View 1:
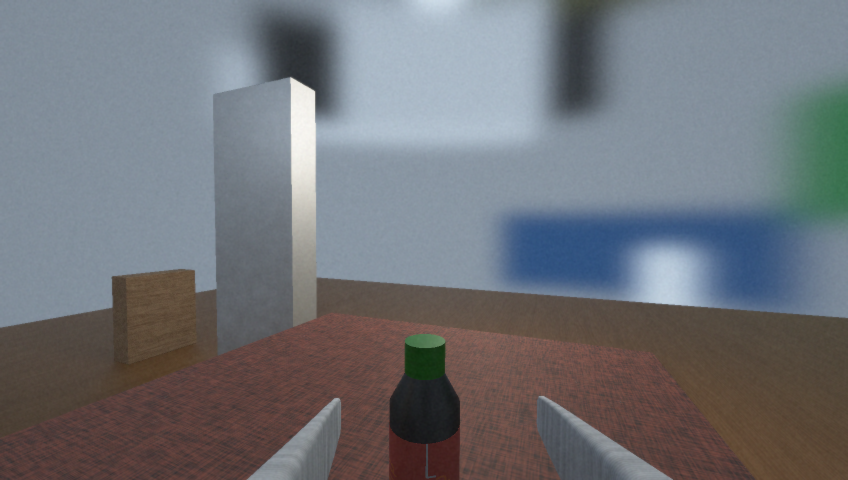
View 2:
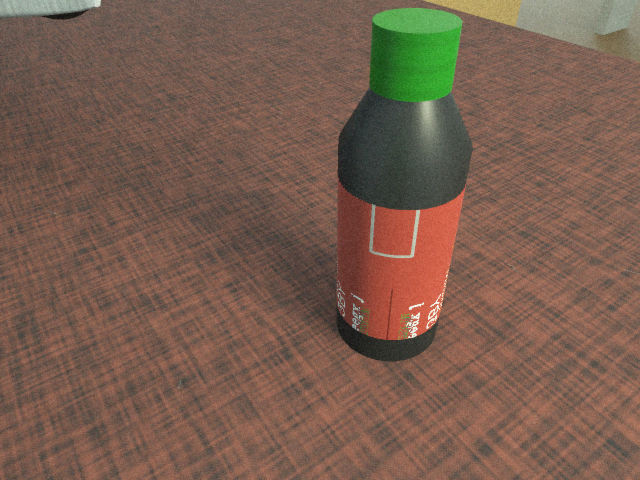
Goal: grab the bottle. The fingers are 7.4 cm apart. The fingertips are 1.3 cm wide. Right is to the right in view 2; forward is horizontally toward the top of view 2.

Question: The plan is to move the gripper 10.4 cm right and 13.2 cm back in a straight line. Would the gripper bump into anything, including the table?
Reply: Yes
